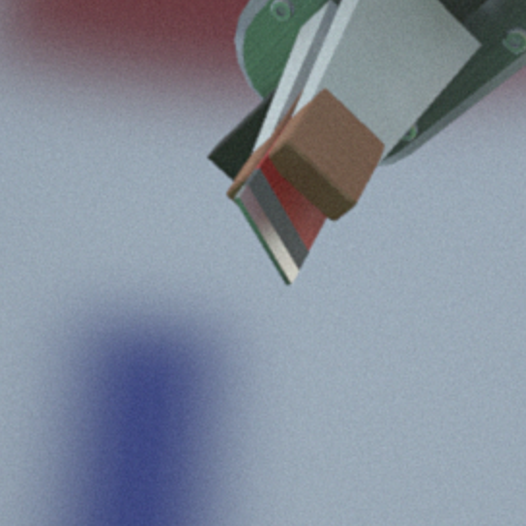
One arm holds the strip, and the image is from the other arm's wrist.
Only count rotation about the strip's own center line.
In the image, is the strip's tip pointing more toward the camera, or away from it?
toward
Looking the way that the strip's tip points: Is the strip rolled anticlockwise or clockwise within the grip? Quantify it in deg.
anticlockwise, 18°
